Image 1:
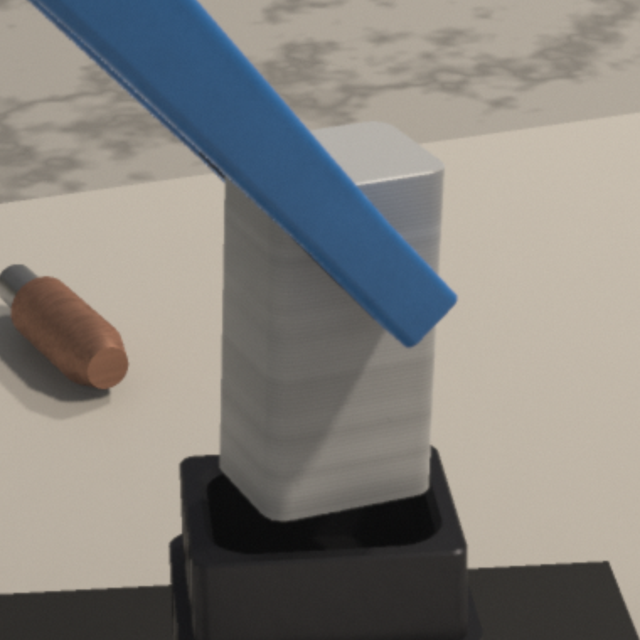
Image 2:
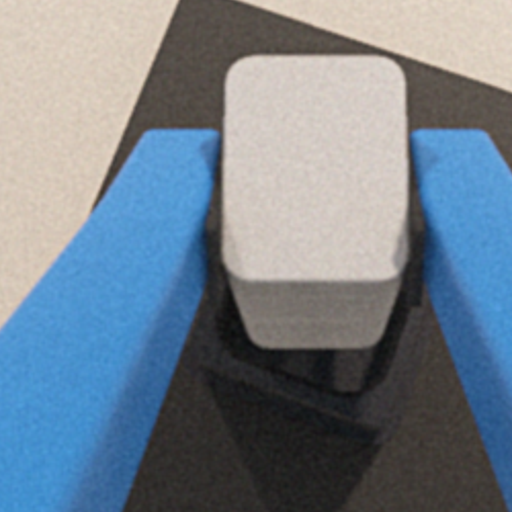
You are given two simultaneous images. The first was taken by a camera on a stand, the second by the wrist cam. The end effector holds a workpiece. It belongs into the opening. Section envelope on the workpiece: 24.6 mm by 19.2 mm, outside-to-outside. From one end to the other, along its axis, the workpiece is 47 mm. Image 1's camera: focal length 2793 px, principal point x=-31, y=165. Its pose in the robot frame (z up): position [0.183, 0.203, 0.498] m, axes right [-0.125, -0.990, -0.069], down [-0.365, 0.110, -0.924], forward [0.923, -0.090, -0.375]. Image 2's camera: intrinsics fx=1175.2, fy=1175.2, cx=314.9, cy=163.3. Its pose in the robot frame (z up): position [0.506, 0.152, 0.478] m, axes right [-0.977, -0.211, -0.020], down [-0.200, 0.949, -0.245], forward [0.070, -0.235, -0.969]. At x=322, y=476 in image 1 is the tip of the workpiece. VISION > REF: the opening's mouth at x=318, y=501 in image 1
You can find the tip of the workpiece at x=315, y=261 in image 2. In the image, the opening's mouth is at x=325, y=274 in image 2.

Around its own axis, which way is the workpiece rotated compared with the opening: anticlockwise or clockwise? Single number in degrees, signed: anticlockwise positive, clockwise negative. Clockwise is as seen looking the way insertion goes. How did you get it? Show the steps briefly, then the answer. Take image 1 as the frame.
Across its tip, its midline runs from x=240, y=492 to x=403, y=461
Matched to the opening, that would run from x=233, y=477 to x=413, y=475
So it's rolled about 20° anticlockwise
Answer: 20
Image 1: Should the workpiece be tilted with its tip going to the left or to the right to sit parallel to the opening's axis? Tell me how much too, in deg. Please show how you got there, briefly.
Tip at x=322, y=476
30 mm back along its center line: x=329, y=277
If it were straight, that would be at x=318, y=277
The difference has a component of 11.7 px to the right
At about 7.58 px/mm, that's 11.7 / 7.58 = 1.5 mm
Its back end leans asin(1.5 / 30) = 3° that way, so its tip points to the left
Answer: Right, 3°
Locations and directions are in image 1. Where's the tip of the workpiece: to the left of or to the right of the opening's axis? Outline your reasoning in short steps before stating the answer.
Tip at x=322, y=476, opening at x=318, y=501
Gap along the axis ≈ 2.8 mm
Pushed straight in, it lands at x=323, y=494
Its miss has a component of 5.3 px to the right
Scale that way ≈ 7.35 px/mm
Offset = 5.3 / 7.35 = 0.7 mm
Answer: Right
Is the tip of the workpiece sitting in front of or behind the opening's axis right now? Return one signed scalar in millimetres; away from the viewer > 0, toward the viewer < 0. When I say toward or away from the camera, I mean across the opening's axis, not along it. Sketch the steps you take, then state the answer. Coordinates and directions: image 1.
Tip at x=322, y=476, opening at x=318, y=501
Gap along the axis ≈ 2.8 mm
Pushed straight in, it lands at x=323, y=494
Its miss has a component of 7.0 px away from the viewer
Scale that way ≈ 3.58 px/mm
Offset = 7.0 / 3.58 = 2.0 mm
Answer: 2.0
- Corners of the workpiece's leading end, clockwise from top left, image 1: x=212, y=461, x=371, y=431, x=436, y=492, x=271, y=525
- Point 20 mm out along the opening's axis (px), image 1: x=315, y=370
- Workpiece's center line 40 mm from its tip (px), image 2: x=315, y=184
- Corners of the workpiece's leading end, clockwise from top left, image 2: x=249, y=178, x=381, y=178, x=383, y=347, x=246, y=347
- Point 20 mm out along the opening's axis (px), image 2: x=324, y=251
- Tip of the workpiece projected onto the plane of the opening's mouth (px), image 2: x=315, y=264
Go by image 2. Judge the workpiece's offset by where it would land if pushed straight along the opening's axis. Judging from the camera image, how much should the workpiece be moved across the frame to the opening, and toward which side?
1.5 mm toward the right
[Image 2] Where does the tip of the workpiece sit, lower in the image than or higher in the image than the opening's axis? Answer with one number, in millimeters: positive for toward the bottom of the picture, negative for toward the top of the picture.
-1.5
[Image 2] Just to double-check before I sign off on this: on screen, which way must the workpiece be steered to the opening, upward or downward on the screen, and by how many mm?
Downward, 1.5 mm
